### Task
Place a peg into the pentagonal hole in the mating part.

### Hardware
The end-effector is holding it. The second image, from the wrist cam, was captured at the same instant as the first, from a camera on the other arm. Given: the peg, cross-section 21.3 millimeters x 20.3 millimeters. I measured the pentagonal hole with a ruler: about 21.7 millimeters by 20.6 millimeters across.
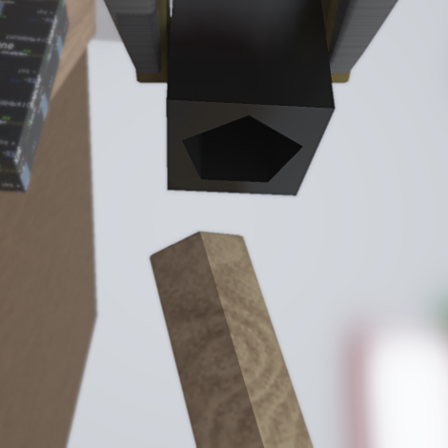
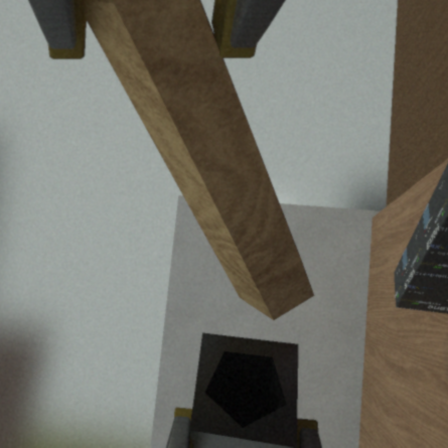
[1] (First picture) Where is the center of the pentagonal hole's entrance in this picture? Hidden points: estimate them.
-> (240, 154)
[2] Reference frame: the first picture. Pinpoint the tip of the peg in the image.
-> (195, 249)
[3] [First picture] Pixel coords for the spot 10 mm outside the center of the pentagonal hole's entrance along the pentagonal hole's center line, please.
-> (241, 202)
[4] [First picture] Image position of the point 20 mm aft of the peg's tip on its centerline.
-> (220, 336)
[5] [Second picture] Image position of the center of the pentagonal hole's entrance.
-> (245, 385)
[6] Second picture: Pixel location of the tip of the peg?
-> (277, 287)
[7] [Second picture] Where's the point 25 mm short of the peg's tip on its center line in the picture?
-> (252, 234)
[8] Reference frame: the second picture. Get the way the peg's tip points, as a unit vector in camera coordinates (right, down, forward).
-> [0.44, 0.65, 0.62]
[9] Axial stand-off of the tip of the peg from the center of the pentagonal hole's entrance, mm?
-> 7.2 mm
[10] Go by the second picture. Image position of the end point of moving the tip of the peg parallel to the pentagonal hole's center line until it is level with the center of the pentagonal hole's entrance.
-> (276, 300)
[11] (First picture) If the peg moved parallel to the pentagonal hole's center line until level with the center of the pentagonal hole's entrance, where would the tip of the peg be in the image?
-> (195, 221)
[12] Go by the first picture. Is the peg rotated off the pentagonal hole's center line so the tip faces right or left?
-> Left
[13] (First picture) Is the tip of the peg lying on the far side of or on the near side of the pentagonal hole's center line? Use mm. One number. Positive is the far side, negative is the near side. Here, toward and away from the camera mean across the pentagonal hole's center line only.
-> 26.8
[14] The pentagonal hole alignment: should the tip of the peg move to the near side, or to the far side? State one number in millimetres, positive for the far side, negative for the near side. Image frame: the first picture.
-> -26.8
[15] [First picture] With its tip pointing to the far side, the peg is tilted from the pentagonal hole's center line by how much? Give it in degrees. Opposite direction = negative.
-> -4
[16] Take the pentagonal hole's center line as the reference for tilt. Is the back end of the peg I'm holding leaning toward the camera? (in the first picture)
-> No.
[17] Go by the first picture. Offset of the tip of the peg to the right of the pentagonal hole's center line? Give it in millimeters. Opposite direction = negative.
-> -9.0
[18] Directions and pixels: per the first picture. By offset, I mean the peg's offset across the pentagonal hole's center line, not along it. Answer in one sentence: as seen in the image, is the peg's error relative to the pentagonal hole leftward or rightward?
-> Its error is leftward.
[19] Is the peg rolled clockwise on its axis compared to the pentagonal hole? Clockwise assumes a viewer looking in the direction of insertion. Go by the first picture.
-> Yes
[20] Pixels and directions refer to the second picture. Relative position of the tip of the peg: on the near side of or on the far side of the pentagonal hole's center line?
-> Far side
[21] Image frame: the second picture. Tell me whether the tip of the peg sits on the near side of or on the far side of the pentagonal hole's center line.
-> Far side
